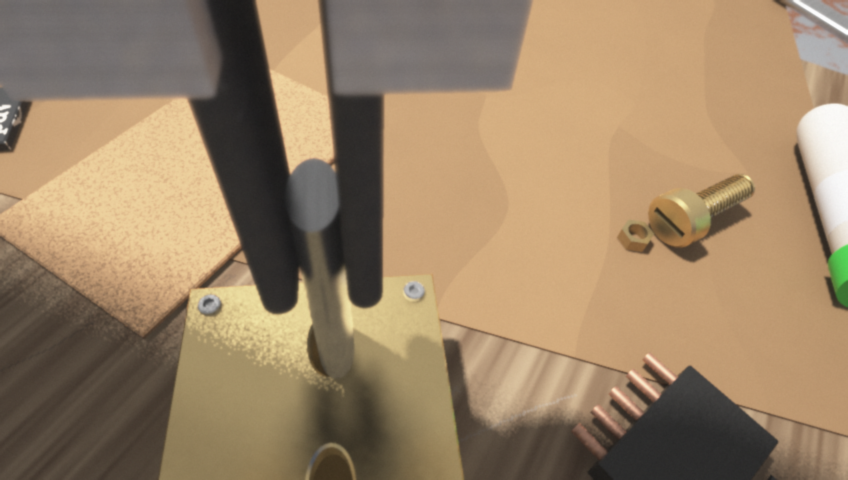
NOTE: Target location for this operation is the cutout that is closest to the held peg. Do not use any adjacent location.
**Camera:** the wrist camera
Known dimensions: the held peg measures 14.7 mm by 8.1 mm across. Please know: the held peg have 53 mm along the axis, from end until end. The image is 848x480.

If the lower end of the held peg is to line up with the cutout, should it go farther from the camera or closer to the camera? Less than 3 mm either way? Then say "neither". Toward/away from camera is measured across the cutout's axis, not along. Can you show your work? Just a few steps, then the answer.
Leading end at (336, 348), cutout at (328, 342)
Gap along the axis ≈ 0.2 mm
Pushed straight in, it lands at (336, 348)
Its miss has a component of 7.3 px closer to the camera
Scale that way ≈ 3.94 px/mm
Offset = 7.3 / 3.94 = 1.9 mm
=> neither
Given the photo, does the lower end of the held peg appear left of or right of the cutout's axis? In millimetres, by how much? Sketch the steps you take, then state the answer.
Leading end at (336, 348), cutout at (328, 342)
Gap along the axis ≈ 0.2 mm
Pushed straight in, it lands at (336, 348)
Its miss has a component of 7.1 px right
Scale that way ≈ 4.41 px/mm
Offset = 7.1 / 4.41 = 1.6 mm
=> Right, 1.6 mm
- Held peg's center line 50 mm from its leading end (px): (315, 208)
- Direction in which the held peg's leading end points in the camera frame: [-0.07, 0.60, 0.80]
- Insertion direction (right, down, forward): [-0.07, 0.60, 0.80]
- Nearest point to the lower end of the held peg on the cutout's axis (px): (328, 342)
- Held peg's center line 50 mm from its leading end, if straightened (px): (315, 208)
